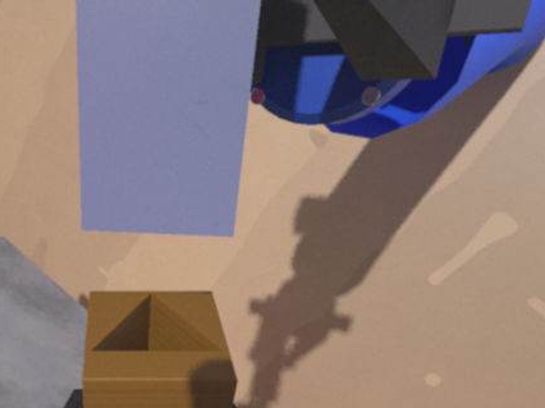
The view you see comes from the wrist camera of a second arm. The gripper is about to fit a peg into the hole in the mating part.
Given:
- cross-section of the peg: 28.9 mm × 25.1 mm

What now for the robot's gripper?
Swing the peg's tail end 12 degrees to the near side, pivoting on its tip. Roll it 10 degrees counterclockwise, as seen from its tail end. Move the peg 2.2 mm to the far side. Then push it straight in.
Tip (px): [160, 225]
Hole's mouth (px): [154, 329]
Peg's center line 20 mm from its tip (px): [165, 114]
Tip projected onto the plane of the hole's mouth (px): [153, 334]
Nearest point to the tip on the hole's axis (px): [161, 221]
